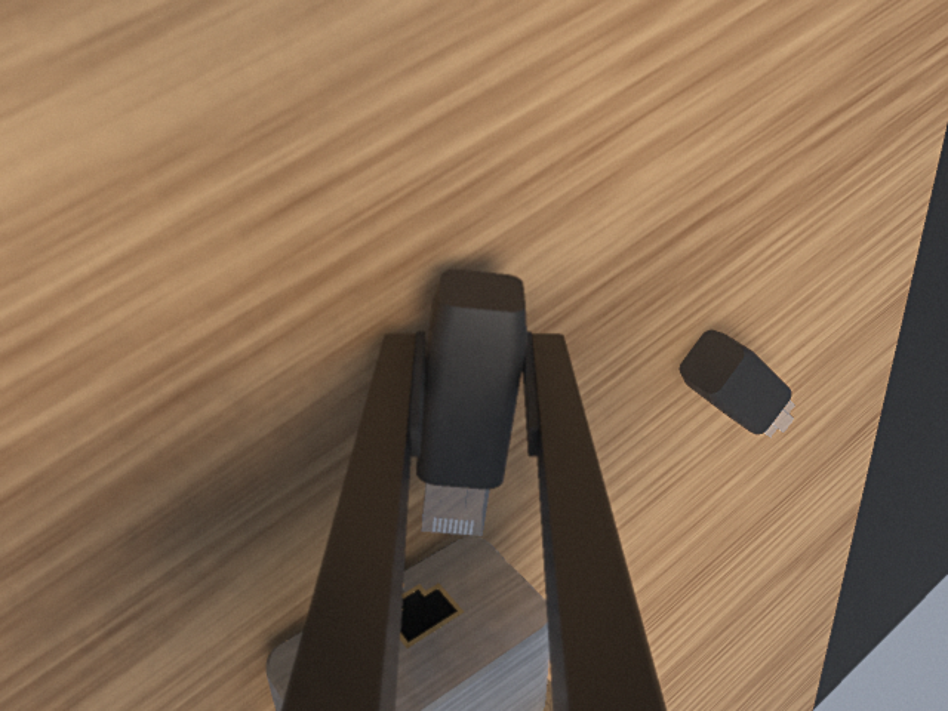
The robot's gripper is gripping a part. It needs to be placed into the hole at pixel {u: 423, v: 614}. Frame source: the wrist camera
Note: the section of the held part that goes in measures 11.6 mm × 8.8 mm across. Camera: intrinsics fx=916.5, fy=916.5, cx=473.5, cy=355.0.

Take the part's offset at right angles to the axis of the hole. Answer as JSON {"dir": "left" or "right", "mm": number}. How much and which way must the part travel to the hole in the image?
{"dir": "left", "mm": 6.4}

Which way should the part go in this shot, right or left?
It should go left.

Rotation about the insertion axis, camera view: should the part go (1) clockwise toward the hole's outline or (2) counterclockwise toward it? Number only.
2

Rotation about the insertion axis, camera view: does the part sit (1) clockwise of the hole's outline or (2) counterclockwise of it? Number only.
1

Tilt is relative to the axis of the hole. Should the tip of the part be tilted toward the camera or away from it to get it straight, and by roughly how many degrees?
Away from the camera, 5°

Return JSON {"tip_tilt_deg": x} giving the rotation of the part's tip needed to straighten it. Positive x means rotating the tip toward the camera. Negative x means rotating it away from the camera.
{"tip_tilt_deg": -5}

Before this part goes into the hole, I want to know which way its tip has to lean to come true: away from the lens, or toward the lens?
Away from the lens

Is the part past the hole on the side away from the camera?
Yes

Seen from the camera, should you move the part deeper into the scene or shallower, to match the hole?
Shallower

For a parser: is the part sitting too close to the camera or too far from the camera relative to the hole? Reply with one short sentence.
It is too far from the camera.

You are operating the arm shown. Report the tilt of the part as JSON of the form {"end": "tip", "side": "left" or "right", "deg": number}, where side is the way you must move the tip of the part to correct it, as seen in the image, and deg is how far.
{"end": "tip", "side": "right", "deg": 7}

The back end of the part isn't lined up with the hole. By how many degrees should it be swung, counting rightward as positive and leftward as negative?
-7°

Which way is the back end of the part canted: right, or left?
It's canted right.
